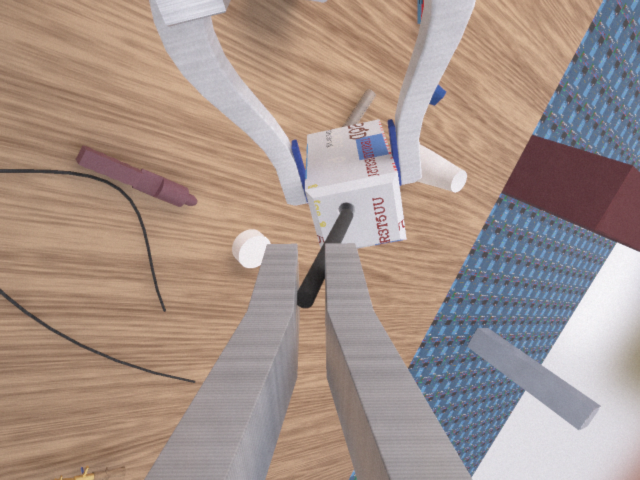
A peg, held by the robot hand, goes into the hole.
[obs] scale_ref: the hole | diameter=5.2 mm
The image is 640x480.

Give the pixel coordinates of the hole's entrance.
x=346, y=209
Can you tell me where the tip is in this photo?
x=346, y=215
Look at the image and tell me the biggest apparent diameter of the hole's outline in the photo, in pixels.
15
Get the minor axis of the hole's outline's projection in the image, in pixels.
13
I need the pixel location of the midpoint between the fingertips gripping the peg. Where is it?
x=311, y=277
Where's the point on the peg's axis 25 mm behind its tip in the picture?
x=331, y=246
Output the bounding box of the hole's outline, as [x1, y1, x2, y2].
[338, 203, 353, 216]
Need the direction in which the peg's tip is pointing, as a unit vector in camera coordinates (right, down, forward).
[0.23, -0.41, 0.88]
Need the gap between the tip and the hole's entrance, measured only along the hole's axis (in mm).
4
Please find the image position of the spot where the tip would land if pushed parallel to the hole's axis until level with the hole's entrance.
x=346, y=209
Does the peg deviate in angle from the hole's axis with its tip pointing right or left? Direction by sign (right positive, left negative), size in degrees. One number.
13
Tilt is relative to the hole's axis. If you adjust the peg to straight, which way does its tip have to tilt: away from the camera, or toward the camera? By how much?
Toward the camera, 11 degrees
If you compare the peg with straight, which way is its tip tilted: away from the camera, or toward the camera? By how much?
Away from the camera, 11 degrees
